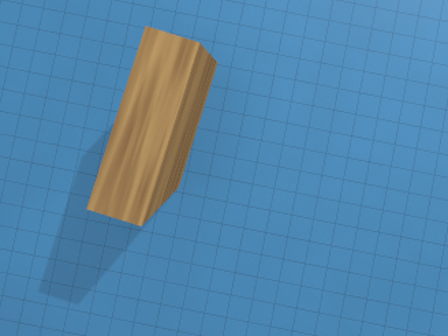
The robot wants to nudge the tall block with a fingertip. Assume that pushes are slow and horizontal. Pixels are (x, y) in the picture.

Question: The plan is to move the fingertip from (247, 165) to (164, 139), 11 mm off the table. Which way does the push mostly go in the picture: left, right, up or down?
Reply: left

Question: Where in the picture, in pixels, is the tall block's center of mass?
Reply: (165, 121)

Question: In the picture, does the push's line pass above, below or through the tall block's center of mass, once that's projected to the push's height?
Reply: Below it

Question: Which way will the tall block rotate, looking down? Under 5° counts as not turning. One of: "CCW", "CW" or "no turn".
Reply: CW
